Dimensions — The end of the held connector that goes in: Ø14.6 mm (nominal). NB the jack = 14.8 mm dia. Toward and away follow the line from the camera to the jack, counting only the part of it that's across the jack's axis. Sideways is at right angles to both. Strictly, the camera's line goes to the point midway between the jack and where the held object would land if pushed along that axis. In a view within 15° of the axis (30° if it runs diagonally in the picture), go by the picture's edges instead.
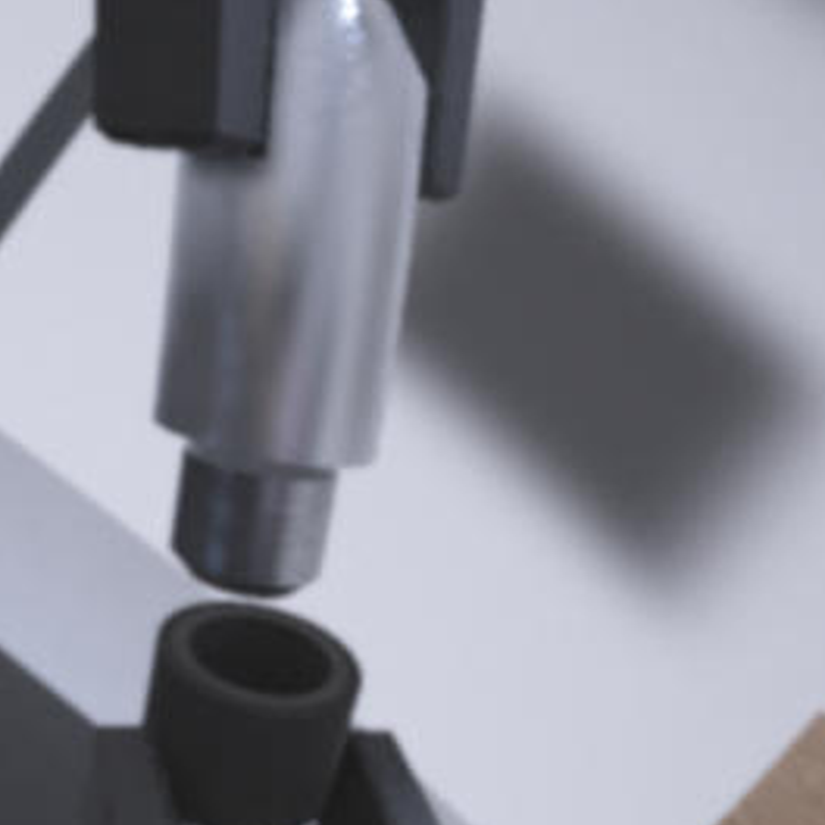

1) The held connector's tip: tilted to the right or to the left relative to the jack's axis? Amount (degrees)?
Right, 1°
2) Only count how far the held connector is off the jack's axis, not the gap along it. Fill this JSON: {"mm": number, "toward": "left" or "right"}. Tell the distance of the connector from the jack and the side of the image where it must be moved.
{"mm": 3, "toward": "right"}
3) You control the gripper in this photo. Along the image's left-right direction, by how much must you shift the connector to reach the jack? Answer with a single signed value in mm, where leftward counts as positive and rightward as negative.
-3 mm
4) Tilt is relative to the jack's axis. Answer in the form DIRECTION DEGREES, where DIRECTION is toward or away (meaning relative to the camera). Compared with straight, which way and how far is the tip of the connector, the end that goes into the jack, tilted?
toward 8
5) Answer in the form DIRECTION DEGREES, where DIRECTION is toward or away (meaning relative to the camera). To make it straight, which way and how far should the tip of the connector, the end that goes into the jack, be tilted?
away 8
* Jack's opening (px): [260, 653]
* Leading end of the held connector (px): [241, 578]
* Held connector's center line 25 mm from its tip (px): [281, 315]
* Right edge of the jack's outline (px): [332, 672]
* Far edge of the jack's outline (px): [267, 619]
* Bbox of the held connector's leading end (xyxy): [189, 559, 293, 599]
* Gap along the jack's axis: 8 mm
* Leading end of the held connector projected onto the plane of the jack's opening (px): [226, 651]
